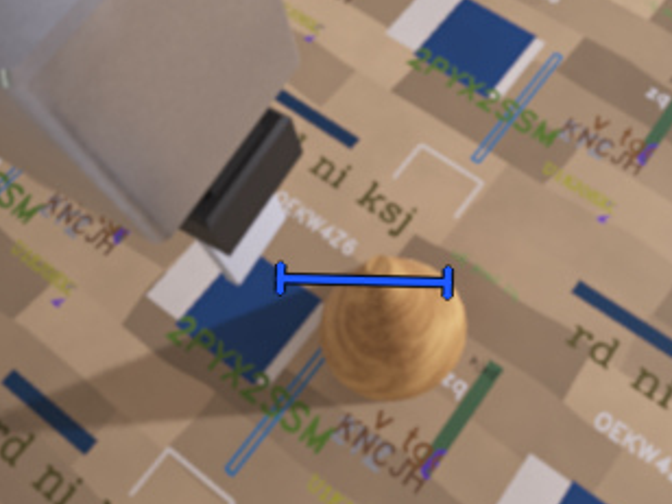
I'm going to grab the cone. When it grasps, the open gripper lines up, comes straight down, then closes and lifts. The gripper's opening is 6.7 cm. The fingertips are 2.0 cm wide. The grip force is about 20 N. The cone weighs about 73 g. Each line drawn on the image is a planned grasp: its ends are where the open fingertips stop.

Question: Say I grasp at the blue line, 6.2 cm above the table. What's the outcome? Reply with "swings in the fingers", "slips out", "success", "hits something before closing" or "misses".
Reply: success
